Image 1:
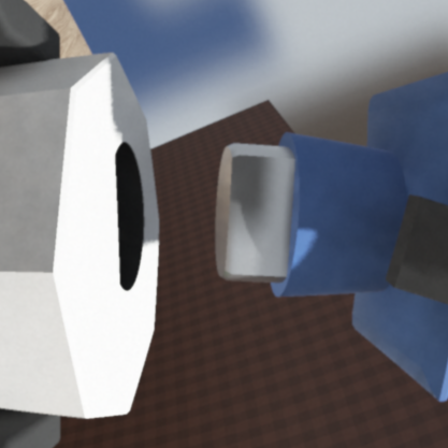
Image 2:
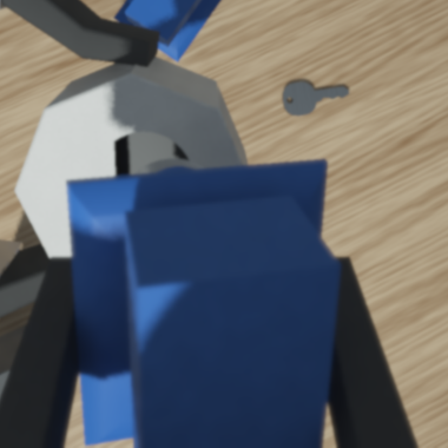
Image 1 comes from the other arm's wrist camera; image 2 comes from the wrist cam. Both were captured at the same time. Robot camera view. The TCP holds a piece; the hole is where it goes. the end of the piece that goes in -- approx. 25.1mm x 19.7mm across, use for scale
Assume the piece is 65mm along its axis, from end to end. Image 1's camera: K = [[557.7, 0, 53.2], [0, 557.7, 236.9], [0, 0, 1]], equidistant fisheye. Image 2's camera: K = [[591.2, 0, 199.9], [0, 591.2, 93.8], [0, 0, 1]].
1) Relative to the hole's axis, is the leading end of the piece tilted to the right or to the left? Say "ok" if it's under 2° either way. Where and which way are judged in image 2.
Left
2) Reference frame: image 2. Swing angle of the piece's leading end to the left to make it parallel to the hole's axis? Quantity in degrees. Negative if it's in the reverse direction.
-12
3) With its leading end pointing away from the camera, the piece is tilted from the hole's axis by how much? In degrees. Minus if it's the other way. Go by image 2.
-3
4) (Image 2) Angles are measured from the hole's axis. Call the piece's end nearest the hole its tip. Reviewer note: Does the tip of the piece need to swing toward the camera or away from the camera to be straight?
The tip needs to swing 3° away from the camera.
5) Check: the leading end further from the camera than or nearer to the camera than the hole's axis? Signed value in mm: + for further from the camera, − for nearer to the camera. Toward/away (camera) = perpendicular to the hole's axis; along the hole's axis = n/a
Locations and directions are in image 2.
-1.5
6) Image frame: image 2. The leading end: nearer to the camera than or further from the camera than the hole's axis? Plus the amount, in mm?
Nearer, 1.5 mm
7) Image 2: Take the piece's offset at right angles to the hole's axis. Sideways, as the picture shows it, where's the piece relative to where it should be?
Too far right
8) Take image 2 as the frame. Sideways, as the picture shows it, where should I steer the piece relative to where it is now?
Further left
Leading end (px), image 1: [223, 211]
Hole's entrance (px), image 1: [128, 216]
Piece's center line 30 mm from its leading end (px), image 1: [373, 220]
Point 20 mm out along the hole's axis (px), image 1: [241, 214]
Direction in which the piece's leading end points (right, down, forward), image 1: [-0.99, -0.05, 0.16]
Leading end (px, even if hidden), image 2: [168, 203]
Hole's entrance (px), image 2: [144, 178]
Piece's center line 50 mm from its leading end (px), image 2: [214, 351]
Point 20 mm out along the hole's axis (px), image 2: [136, 210]
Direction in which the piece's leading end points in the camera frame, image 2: [-0.20, -0.31, 0.93]
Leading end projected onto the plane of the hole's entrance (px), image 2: [171, 178]
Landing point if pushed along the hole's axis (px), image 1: [137, 212]
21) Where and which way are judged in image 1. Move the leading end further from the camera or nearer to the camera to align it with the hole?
Nearer
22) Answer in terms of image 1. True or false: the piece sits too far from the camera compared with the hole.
True
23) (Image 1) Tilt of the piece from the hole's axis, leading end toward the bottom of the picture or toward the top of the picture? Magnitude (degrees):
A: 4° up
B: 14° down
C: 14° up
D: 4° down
A
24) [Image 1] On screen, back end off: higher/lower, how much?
Lower, 4°
